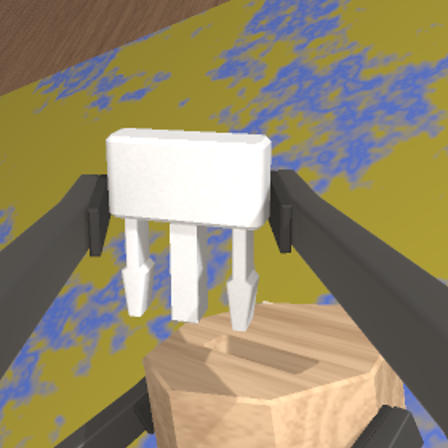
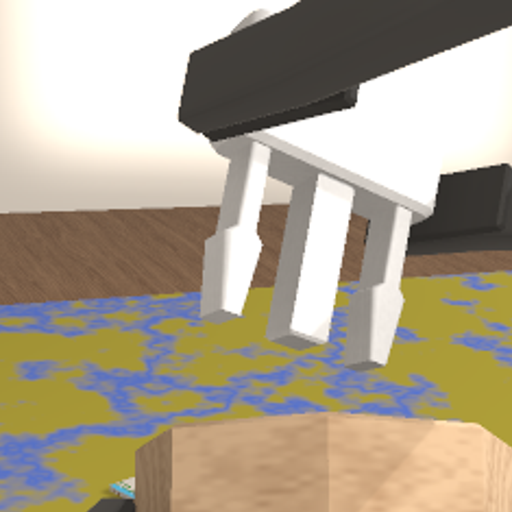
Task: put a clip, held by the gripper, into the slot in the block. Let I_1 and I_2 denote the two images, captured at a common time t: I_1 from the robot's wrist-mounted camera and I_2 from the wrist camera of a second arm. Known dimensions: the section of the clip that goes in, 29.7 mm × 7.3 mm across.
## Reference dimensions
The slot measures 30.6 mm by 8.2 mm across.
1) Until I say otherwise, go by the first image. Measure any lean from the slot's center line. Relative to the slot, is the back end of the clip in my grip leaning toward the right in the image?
Yes

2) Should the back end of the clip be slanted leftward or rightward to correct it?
It should be slanted leftward.

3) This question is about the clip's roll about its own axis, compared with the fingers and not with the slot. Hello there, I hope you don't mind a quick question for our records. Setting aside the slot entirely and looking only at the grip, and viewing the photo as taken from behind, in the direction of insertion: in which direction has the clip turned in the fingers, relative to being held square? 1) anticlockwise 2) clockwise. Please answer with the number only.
2

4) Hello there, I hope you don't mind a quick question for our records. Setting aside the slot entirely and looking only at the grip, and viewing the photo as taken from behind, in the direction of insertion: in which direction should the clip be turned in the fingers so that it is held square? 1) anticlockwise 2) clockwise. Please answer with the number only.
1

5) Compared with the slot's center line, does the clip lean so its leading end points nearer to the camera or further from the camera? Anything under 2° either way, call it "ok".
further

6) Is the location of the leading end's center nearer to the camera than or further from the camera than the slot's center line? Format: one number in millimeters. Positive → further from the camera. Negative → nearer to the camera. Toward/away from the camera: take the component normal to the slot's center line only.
-3

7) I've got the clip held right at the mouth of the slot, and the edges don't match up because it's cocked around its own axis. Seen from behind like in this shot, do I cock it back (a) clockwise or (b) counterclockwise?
a

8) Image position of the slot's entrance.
(257, 352)

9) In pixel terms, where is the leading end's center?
(190, 316)

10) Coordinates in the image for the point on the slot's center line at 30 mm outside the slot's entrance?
(240, 225)

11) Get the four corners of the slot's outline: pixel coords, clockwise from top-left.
(200, 345), (225, 333), (322, 361), (296, 375)

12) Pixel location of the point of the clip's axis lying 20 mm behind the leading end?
(188, 231)

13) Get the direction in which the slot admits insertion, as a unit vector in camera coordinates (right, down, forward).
[0.15, 0.97, 0.17]

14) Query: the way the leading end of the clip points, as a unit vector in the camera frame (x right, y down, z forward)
[0.03, 0.95, 0.30]

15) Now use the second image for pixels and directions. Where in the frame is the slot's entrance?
(339, 441)

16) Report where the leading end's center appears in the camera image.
(295, 342)

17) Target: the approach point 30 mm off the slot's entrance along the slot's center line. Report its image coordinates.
(338, 247)

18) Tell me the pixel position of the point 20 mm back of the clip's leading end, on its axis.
(320, 206)

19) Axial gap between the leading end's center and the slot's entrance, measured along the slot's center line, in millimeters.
12 mm

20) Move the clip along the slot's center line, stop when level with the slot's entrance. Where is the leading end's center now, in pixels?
(295, 426)

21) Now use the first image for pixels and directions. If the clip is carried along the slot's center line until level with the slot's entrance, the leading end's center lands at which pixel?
(197, 366)

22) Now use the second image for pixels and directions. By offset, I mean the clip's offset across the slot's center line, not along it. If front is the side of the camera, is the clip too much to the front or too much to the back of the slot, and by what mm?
Too much to the front, 13 mm.

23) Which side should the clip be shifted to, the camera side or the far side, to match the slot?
The far side, 13 mm.
